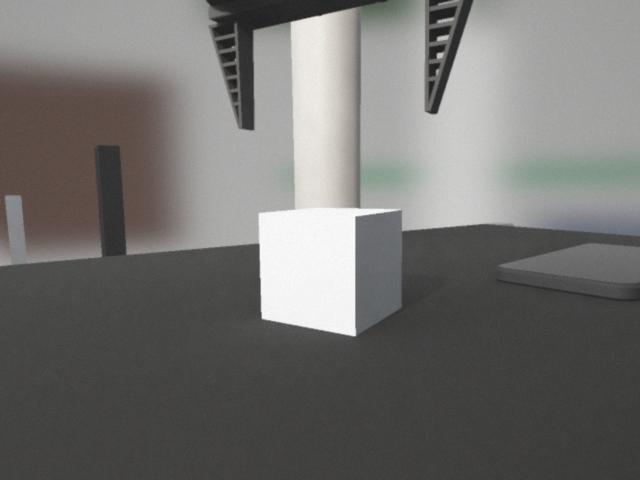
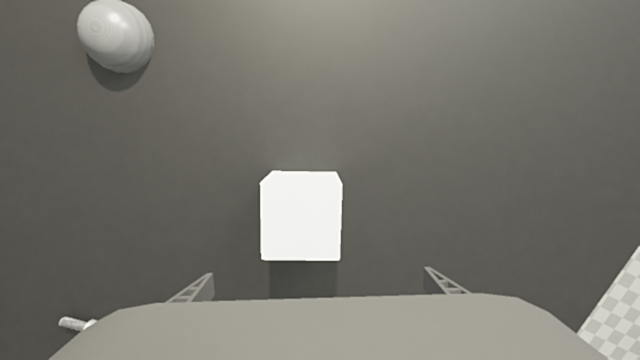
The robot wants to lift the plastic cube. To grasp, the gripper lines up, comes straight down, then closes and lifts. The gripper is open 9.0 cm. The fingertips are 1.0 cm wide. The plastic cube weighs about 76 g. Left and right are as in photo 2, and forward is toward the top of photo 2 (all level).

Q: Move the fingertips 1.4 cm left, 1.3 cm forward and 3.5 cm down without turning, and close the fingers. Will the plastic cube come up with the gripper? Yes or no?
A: No

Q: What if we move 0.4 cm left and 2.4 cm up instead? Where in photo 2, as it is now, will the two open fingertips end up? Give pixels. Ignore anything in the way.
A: [177, 319] and [436, 311]

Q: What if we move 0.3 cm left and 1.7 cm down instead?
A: [220, 265] and [404, 259]
